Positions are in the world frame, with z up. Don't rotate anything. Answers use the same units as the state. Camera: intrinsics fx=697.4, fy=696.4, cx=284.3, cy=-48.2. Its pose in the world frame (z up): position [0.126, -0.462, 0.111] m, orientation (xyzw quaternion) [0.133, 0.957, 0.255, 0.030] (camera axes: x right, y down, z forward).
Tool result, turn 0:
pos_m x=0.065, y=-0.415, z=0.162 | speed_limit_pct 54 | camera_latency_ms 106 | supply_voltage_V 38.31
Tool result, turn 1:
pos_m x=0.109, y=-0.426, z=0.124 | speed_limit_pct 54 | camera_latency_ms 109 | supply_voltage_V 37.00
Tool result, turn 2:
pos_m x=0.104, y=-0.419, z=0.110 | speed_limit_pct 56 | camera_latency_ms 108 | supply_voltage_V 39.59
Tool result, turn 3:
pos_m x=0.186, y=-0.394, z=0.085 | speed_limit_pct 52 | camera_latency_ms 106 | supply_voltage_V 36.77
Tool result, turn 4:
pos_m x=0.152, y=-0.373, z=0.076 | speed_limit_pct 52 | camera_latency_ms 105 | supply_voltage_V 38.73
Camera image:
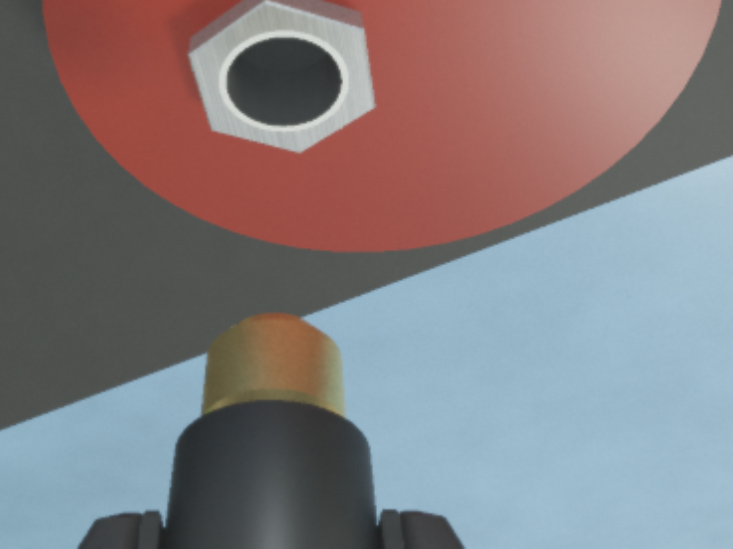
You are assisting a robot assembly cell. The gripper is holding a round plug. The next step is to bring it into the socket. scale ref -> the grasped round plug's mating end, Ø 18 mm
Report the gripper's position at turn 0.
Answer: x=0.065, y=-0.415, z=0.162
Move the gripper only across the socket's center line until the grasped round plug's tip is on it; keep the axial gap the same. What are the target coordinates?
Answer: x=0.145, y=-0.392, z=0.076
